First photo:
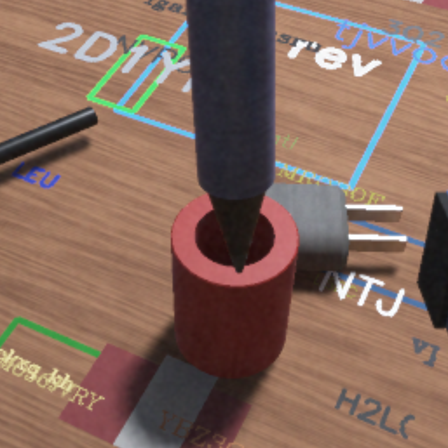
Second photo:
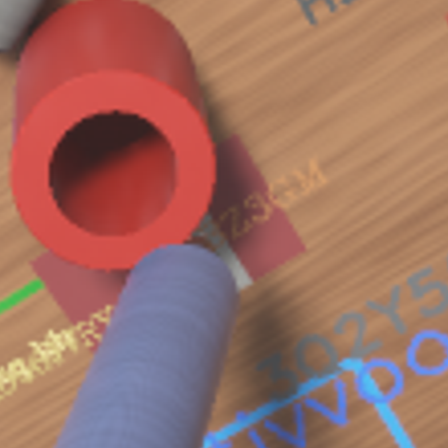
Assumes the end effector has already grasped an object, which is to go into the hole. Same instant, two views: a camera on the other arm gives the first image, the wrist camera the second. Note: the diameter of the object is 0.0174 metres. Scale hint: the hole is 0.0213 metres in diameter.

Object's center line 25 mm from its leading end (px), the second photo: [184, 291]

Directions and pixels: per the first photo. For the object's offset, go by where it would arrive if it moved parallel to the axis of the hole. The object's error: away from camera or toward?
Toward the camera.

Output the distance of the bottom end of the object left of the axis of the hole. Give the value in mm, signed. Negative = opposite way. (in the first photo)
-2

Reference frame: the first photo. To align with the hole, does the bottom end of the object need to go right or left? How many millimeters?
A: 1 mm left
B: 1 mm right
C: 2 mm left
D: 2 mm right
C
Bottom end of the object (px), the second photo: [203, 237]
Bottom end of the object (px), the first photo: [239, 271]

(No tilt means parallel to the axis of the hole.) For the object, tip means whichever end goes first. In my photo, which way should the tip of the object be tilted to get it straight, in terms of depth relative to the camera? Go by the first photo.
Away from the camera
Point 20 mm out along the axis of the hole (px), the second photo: [116, 221]
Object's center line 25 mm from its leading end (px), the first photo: [236, 189]
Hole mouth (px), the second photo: [113, 175]
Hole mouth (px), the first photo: [234, 235]
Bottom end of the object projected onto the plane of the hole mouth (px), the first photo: [238, 286]
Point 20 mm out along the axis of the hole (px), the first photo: [236, 183]
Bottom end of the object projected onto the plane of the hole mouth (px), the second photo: [200, 222]
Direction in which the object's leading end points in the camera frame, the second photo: [0.19, -0.52, 0.83]

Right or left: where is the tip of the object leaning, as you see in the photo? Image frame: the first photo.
right

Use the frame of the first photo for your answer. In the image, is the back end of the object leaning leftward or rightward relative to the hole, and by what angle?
Leftward, 4°
